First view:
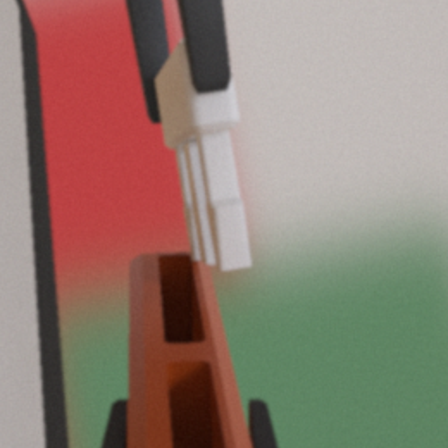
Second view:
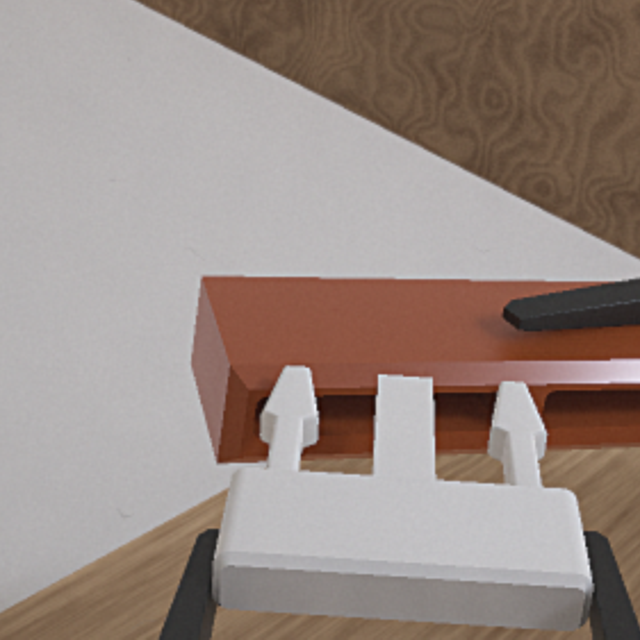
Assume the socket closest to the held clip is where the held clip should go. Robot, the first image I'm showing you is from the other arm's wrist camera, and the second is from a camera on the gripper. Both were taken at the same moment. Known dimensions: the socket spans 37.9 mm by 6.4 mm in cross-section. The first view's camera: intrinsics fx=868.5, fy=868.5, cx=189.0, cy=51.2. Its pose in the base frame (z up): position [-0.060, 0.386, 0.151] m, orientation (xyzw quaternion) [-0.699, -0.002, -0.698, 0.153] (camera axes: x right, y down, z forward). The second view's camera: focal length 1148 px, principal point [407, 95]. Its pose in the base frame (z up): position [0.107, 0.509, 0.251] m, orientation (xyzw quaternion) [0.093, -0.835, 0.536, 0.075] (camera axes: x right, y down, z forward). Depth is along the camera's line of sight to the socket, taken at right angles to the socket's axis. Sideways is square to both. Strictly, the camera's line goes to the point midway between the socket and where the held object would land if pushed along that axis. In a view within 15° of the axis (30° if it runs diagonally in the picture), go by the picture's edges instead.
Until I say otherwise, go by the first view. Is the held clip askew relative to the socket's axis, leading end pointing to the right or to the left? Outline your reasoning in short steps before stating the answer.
Leading end at [218, 262]
30 mm back along its center line: [191, 91]
If it were straight, that would be at [216, 91]
The difference has a component of 24.7 px to the left
At about 5.78 px/mm, that's 24.7 / 5.78 = 4.3 mm
Its tail end leans asin(4.3 / 30) = 8° that way, so its leading end points to the right
Final answer: right

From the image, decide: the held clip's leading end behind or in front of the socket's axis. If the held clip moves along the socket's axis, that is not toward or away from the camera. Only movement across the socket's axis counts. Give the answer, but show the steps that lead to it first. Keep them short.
The first view: leading end at [218, 262], socket at [179, 293]
The second view: leading end at [404, 389], socket at [386, 414]
Let g be the gap along the axis, d the offset away from the first view's camera, and s the offset to the right in the first view
s ≈ 6.9 mm
In the first view it looks 5.0 mm out along the axis: 0.92 g + 0.39 d - 0.01 s = 5.0
In the second view it looks 3.6 mm across the axis (right is positive): -0.8 d + 0.6 s = 3.6
Solving: g = 5.2 mm, d = 0.7 mm
Final answer: behind

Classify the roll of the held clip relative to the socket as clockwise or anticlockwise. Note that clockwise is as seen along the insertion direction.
anticlockwise

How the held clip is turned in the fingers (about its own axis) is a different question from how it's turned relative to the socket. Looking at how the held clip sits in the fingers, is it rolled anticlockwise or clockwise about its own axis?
clockwise

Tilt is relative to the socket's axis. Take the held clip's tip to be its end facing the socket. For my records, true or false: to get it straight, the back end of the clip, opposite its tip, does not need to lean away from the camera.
True

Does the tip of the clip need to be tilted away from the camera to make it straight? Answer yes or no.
yes
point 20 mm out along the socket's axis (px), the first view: [177, 180]
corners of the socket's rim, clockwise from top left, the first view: [157, 255], [190, 253], [206, 342], [164, 344]
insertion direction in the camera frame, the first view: [0.02, 0.99, 0.12]
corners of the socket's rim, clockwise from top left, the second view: [257, 396], [512, 391], [504, 430], [251, 438]
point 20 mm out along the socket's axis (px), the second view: [431, 499]
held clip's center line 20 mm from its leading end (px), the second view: [403, 491]
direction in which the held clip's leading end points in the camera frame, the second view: [0.00, -0.37, 0.93]
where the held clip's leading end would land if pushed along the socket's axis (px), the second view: [392, 370]
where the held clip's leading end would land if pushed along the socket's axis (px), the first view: [219, 291]
